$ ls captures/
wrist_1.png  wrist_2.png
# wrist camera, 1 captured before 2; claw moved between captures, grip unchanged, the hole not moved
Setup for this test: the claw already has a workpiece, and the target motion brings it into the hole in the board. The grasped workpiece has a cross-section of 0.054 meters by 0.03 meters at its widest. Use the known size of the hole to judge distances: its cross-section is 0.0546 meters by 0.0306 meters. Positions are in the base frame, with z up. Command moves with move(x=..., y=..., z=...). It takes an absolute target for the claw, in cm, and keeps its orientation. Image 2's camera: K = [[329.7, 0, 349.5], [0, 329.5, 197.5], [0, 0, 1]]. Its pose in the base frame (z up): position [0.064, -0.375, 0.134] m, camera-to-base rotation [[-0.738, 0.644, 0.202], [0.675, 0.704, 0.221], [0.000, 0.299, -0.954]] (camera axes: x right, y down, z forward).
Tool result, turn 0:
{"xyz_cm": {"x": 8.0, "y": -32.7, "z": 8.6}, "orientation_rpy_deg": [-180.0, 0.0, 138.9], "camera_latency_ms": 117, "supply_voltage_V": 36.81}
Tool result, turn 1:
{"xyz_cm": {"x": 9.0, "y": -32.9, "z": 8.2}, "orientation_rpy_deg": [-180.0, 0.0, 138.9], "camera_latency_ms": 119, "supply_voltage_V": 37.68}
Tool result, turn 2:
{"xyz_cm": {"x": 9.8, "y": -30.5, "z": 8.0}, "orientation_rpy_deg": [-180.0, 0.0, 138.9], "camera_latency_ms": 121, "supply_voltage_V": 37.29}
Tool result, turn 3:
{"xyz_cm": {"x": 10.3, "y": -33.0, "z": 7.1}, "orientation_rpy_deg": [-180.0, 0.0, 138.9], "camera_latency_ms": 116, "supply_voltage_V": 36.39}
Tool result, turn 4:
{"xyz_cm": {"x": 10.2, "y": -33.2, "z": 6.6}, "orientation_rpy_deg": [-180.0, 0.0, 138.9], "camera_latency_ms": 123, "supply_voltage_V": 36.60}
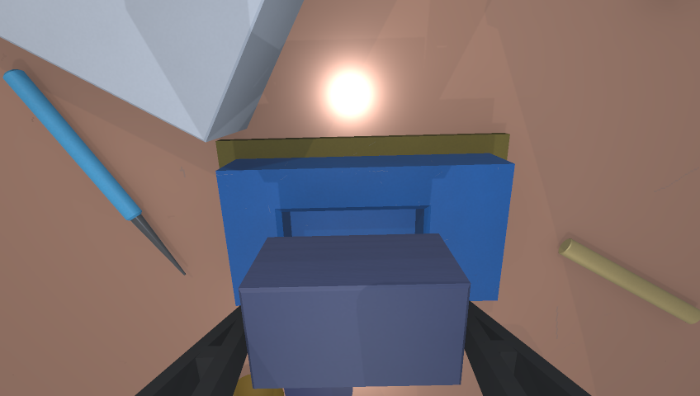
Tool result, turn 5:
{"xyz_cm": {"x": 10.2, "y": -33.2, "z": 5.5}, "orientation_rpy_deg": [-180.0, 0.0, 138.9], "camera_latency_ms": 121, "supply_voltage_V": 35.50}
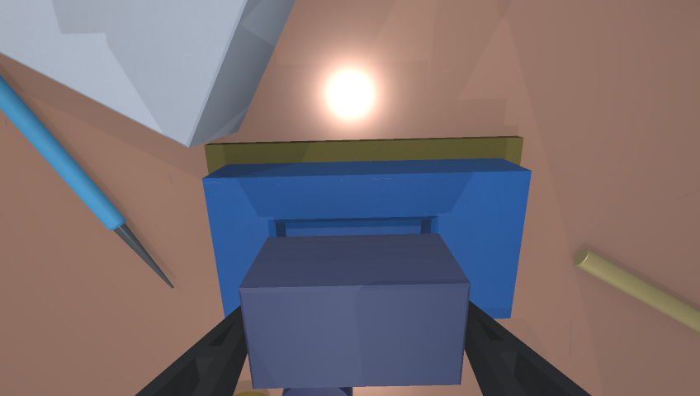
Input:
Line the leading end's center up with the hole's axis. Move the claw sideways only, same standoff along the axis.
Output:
move(x=10.2, y=-33.2, z=5.5)
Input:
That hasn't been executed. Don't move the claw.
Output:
move(x=10.2, y=-33.2, z=5.5)
